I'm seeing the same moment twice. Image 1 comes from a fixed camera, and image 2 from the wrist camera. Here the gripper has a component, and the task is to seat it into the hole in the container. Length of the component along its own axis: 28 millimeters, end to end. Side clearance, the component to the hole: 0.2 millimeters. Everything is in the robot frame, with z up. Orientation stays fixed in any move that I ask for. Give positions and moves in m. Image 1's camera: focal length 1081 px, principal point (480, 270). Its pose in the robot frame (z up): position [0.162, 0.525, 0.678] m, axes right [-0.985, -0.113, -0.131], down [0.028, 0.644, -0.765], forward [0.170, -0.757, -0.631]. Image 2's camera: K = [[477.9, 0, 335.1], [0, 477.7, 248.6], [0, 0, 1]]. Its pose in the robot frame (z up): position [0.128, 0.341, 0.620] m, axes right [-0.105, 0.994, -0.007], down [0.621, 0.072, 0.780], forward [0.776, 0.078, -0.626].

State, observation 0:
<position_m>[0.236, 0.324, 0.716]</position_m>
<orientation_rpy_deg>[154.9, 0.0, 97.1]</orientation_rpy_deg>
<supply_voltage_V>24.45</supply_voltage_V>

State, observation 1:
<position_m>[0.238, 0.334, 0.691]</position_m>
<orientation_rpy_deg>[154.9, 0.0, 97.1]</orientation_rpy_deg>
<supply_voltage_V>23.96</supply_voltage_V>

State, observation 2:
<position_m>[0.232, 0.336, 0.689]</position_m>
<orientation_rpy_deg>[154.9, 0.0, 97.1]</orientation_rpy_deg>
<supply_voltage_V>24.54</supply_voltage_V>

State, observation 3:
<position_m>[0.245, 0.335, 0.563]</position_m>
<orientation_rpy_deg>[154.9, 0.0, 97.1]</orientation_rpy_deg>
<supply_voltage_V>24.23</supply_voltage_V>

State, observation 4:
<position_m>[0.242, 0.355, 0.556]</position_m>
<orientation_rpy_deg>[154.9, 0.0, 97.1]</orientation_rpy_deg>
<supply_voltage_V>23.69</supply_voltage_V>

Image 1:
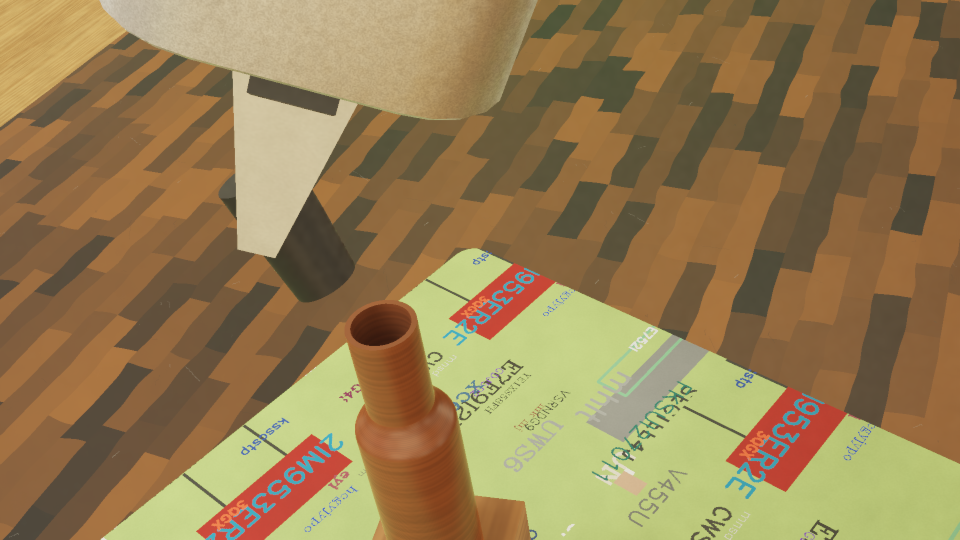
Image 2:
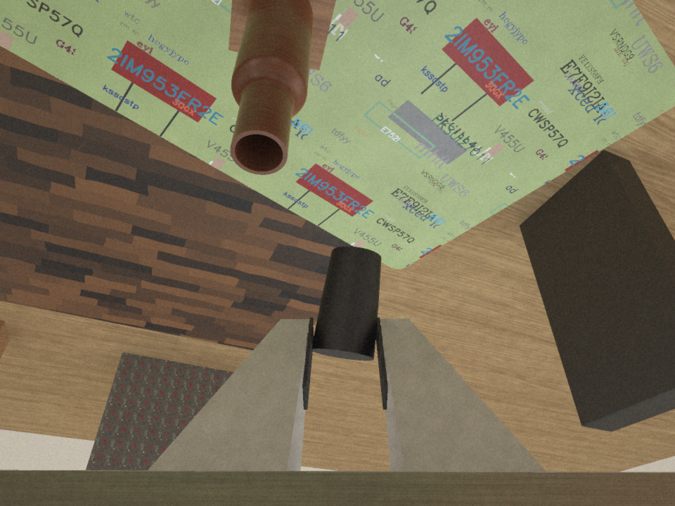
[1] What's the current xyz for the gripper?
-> [0.242, 0.355, 0.556]
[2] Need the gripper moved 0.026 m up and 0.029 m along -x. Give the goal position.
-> [0.213, 0.355, 0.582]
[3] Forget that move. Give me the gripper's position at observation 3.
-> [0.245, 0.335, 0.563]
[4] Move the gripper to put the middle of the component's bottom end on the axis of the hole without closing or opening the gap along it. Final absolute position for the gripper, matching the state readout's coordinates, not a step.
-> [0.244, 0.323, 0.556]
